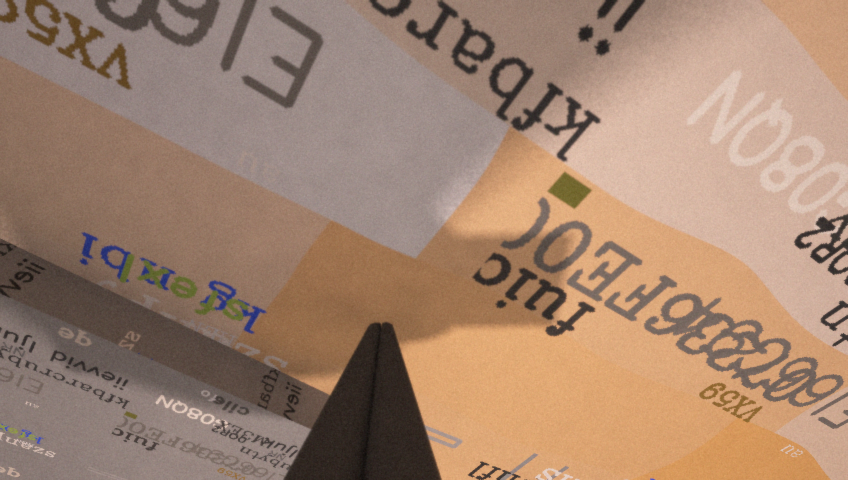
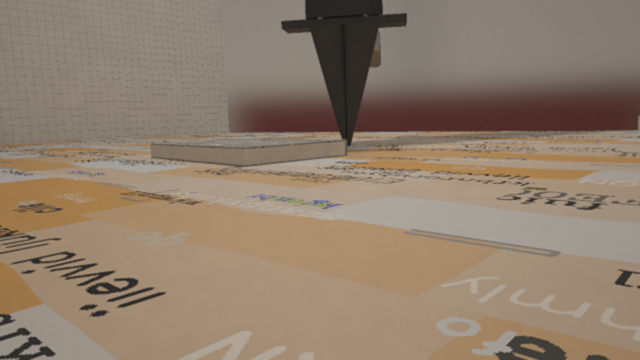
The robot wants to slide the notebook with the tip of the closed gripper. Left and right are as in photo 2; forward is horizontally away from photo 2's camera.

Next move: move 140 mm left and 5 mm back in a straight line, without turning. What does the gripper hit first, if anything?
The notebook
